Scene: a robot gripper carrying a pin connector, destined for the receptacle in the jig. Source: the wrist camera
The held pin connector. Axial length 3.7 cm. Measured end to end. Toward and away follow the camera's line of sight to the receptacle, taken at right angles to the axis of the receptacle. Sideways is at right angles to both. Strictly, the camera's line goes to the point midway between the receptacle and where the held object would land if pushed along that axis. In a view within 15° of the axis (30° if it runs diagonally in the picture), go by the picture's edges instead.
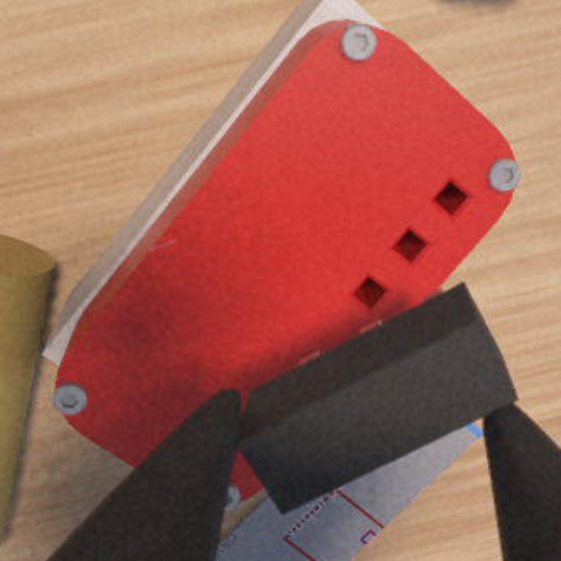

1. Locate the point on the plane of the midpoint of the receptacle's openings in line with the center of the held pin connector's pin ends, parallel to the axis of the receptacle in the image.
(356, 292)

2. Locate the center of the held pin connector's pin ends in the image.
(374, 332)

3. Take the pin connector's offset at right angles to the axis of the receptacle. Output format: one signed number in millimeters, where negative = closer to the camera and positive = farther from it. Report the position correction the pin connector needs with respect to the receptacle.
-2.5

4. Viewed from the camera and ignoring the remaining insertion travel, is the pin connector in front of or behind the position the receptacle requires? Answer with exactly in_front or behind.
behind

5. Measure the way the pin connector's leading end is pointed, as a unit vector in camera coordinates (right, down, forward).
[-0.02, -0.35, 0.94]

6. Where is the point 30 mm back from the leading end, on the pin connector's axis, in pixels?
(375, 401)

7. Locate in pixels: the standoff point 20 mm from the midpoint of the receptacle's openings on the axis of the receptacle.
(432, 277)

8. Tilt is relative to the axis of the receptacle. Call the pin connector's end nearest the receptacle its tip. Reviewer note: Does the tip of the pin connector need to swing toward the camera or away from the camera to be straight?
The tip needs to swing 5° toward the camera.

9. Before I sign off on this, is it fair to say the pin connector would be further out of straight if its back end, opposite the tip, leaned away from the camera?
No

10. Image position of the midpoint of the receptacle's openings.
(410, 247)

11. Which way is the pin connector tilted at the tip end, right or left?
Right

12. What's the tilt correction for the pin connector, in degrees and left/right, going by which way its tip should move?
7° left

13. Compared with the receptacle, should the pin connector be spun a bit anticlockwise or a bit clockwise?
anticlockwise

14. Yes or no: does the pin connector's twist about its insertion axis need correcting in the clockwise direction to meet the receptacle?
No

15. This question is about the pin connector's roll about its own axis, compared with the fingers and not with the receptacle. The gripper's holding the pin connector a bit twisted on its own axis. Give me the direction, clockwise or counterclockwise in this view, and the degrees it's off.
Counterclockwise, 30°

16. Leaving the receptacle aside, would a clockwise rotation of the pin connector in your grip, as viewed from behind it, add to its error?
No
